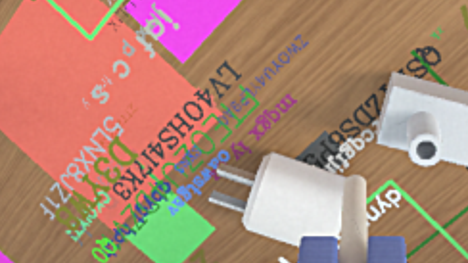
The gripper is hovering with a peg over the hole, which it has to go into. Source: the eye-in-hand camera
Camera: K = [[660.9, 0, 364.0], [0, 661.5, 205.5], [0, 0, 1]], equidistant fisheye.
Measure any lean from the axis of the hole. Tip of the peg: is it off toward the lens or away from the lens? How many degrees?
Toward the lens, 2°
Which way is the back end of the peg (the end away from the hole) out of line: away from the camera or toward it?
Away from the camera
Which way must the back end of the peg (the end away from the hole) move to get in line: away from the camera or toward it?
Toward it
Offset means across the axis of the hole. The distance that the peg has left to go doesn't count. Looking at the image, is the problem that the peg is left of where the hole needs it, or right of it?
It's left of it.
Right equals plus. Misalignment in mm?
-20 mm
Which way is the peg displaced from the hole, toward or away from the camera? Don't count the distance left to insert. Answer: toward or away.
toward
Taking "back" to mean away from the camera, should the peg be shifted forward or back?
back
